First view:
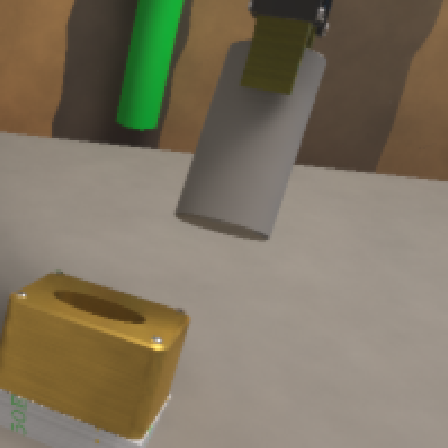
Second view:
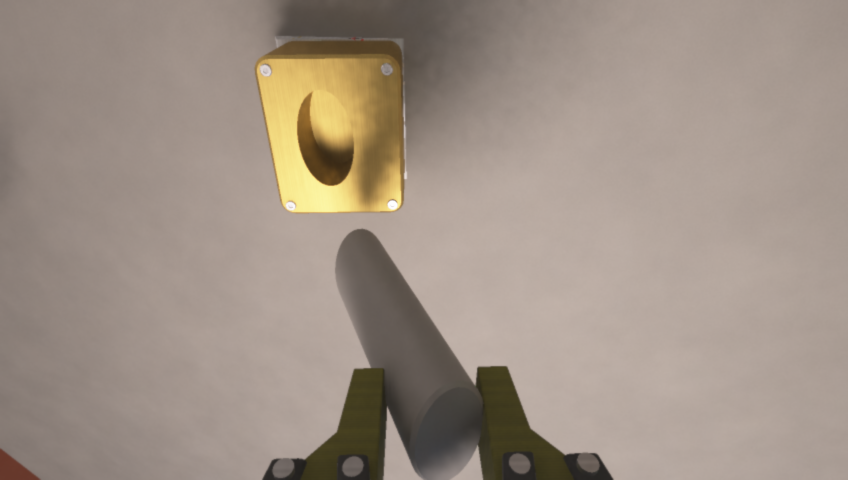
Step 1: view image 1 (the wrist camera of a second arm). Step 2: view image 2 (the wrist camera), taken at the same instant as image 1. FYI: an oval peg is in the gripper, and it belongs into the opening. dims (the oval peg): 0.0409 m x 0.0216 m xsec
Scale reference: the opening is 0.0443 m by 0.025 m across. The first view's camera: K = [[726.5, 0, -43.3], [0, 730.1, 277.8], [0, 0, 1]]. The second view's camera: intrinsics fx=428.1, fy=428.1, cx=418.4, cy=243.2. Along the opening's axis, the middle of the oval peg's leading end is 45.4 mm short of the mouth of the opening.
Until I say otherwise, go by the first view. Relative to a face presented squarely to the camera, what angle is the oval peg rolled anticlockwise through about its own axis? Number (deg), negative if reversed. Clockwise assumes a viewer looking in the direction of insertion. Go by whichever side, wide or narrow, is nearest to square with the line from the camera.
-6

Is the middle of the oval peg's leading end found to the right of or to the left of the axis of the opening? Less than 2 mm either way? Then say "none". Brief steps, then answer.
Tip at (220, 228), opening at (98, 306)
Gap along the axis ≈ 45.4 mm
Pushed straight in, it lands at (191, 324)
Its miss has a component of 94.8 px to the right
Scale that way ≈ 2.27 px/mm
Offset = 94.8 / 2.27 = 41.8 mm
=> right

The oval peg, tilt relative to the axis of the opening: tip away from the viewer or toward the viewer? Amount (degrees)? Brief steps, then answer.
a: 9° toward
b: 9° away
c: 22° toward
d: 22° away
If it were straight, the oval peg would be seen about 80° from end-on
It's seen about 102° from end-on
Its rear end leans 102 - 80 = 22° away from the viewer, so its tip points toward the viewer
=> c

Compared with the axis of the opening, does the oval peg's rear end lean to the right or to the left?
right

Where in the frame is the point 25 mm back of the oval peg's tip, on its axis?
(237, 173)

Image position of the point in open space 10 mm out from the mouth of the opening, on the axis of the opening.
(103, 285)

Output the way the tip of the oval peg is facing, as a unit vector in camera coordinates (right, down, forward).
[-0.32, 0.95, -0.04]

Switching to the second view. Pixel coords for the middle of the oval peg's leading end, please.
(361, 271)

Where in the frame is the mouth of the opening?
(325, 140)

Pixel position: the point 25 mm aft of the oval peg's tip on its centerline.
(380, 307)

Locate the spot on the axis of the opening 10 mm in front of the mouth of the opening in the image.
(321, 148)

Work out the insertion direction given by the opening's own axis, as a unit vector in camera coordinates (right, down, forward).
[-0.02, -0.53, 0.84]

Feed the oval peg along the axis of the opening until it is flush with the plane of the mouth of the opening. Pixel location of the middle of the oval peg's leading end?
(370, 217)

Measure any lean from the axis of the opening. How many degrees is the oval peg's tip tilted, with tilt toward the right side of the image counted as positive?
-20°

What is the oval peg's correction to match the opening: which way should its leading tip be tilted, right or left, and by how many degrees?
Right, 20 degrees

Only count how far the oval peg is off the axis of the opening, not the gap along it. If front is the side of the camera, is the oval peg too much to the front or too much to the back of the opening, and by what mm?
Too much to the back, 31.1 mm.

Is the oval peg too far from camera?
Yes
